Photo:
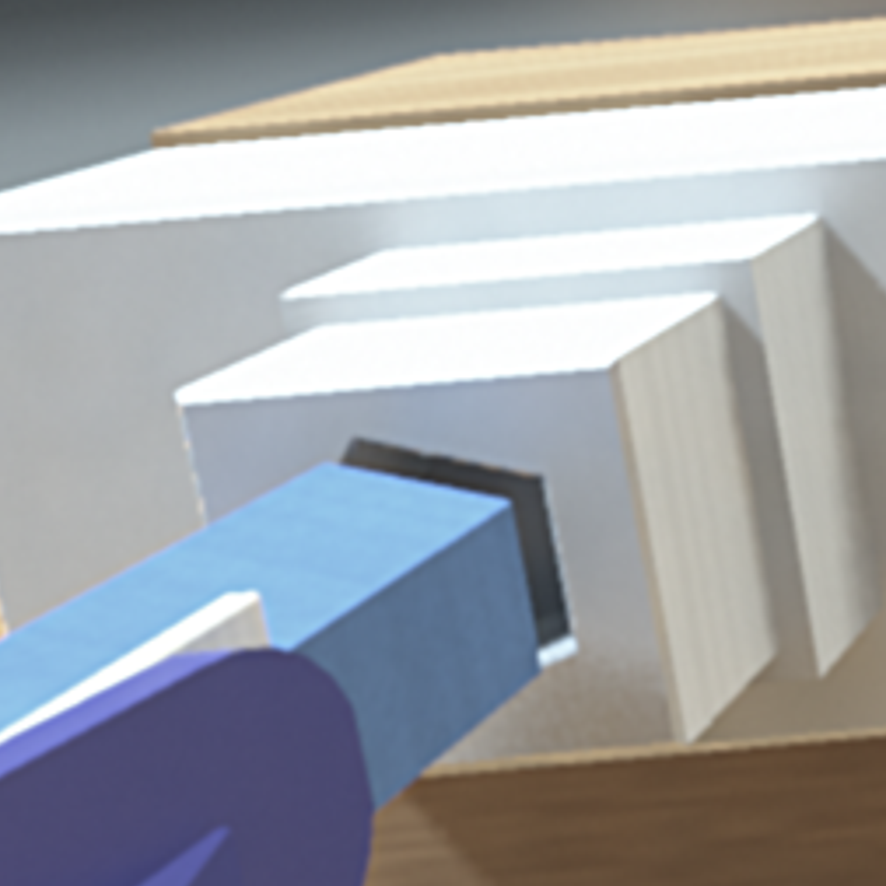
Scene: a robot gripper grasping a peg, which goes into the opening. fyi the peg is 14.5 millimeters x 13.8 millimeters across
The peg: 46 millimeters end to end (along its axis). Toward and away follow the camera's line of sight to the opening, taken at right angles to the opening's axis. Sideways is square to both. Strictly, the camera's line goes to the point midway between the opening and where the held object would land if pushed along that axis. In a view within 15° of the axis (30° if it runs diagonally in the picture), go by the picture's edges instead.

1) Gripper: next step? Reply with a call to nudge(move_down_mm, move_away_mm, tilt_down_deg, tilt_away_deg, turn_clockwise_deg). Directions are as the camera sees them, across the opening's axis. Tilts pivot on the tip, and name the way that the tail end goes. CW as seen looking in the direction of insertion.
nudge(0.0, 0.0, 0, 0, 0)
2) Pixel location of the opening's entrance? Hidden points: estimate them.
(432, 576)
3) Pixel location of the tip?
(401, 598)
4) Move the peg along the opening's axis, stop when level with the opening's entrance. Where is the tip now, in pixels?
(433, 576)
